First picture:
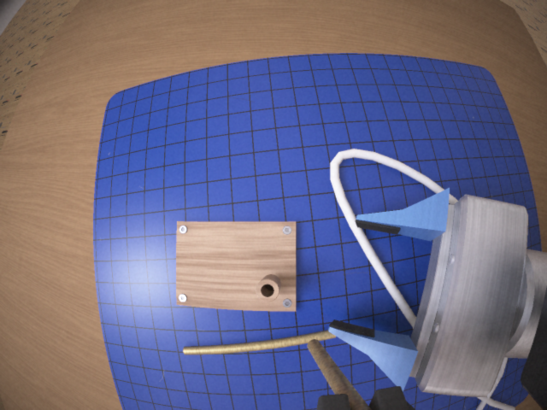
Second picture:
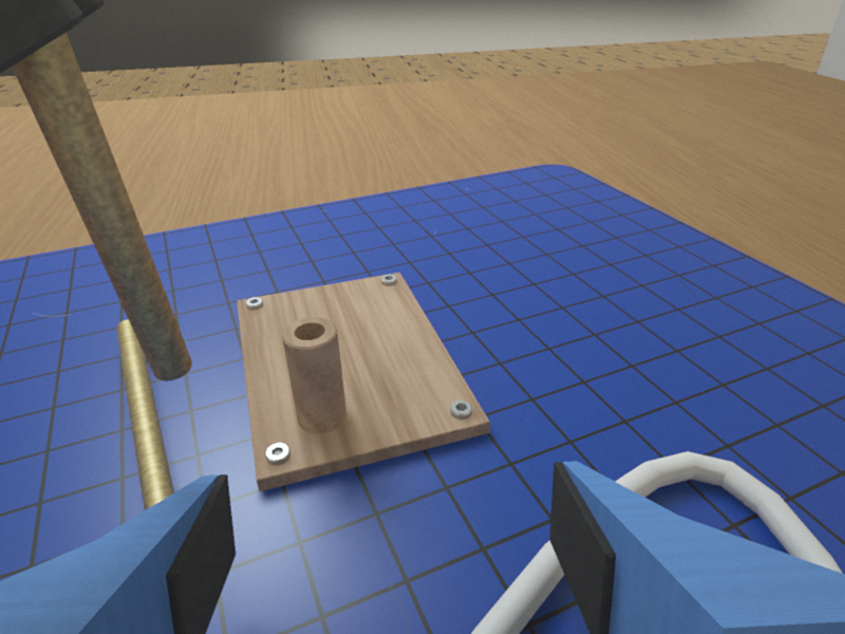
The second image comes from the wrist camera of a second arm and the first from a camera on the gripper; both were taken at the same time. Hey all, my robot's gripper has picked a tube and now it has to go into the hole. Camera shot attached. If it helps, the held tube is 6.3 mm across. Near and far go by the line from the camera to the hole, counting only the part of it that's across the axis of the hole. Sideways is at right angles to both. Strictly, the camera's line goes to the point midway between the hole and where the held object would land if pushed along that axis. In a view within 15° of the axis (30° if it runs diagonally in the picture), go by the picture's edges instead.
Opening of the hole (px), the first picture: [267, 290]
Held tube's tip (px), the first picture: [313, 345]
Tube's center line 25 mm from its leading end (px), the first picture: [328, 368]
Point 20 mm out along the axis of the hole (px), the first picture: [263, 297]
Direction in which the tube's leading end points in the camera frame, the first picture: [-0.10, 0.15, 0.98]
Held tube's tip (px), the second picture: [172, 366]
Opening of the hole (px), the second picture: [309, 331]
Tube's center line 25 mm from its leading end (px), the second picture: [121, 245]
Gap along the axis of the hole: 13.9 mm
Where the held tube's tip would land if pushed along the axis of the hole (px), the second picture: [192, 426]
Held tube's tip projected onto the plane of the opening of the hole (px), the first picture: [311, 335]
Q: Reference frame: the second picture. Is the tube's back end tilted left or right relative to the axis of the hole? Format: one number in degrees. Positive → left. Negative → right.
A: 1.9
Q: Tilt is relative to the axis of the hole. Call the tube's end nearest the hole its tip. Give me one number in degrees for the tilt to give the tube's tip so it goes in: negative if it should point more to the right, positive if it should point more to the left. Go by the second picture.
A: +1.9°
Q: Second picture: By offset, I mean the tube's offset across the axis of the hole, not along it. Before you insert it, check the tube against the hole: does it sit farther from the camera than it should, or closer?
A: Closer
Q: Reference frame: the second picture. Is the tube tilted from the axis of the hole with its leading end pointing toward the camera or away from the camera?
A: Away
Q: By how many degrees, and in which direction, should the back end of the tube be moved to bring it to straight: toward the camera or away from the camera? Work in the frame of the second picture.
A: 8.5°, away from the camera
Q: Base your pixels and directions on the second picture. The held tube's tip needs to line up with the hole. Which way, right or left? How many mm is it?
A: Right, 26.1 mm
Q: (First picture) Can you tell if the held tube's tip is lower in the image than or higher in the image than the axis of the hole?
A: Lower
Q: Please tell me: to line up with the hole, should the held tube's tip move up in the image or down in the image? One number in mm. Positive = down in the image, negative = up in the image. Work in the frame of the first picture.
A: -25.0
